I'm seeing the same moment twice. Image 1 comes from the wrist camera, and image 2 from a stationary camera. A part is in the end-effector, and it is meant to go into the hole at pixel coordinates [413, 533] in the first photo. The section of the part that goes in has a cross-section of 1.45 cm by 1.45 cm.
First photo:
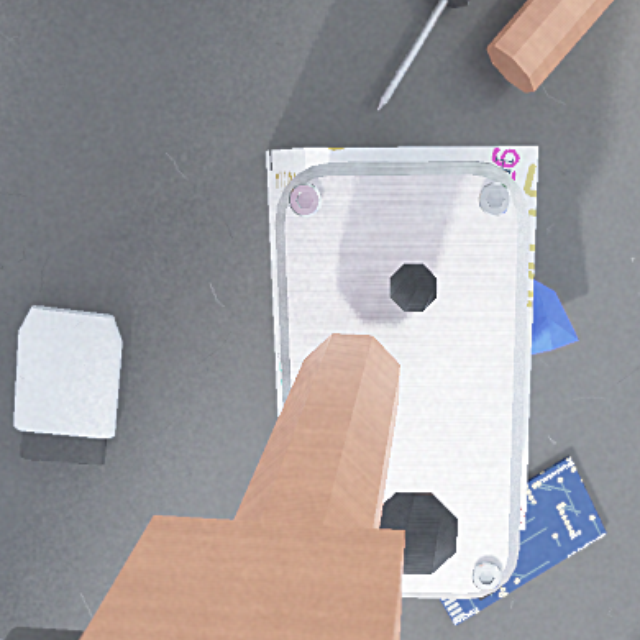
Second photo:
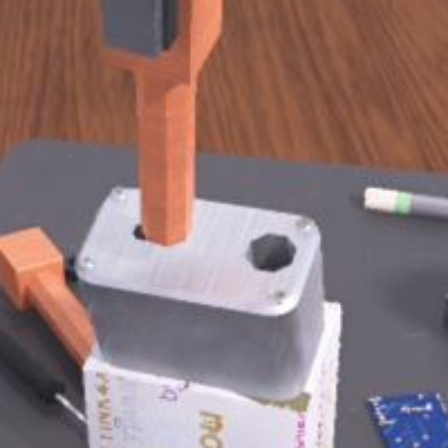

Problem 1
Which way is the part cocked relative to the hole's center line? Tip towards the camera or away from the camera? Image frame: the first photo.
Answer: Towards
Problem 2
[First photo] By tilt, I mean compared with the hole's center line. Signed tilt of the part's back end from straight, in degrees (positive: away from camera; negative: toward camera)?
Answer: +6°
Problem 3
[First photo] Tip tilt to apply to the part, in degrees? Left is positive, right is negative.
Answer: -4°
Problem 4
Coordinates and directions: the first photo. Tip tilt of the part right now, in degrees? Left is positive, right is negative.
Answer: +4°
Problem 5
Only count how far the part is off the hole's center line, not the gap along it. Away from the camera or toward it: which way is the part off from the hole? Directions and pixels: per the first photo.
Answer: toward
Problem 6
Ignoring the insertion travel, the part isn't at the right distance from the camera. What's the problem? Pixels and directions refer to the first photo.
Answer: It's too close to the camera.
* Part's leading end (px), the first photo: (351, 381)
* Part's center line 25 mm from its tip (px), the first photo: (333, 443)
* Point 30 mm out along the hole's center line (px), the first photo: (398, 602)
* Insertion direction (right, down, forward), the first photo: [0.09, -0.33, 0.94]
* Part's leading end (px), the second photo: (166, 227)
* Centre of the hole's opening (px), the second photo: (271, 252)
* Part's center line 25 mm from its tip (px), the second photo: (166, 170)
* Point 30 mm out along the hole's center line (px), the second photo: (263, 185)
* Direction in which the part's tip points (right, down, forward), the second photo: [-0.02, 0.59, 0.81]
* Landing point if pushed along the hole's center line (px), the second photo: (173, 257)
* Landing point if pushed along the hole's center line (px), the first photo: (362, 364)
